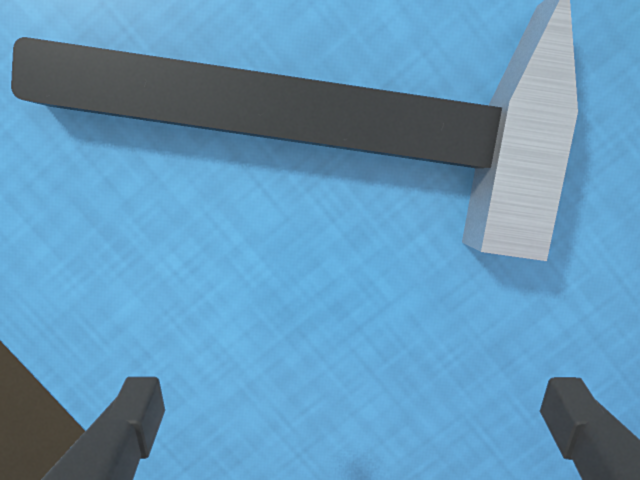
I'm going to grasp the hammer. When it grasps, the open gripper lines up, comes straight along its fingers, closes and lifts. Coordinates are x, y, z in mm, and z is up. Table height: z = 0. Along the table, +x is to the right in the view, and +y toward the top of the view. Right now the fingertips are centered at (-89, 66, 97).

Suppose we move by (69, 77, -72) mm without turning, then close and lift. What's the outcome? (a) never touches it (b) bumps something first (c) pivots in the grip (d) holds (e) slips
d

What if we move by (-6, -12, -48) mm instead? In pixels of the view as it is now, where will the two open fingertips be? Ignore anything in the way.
(186, 367) and (468, 367)
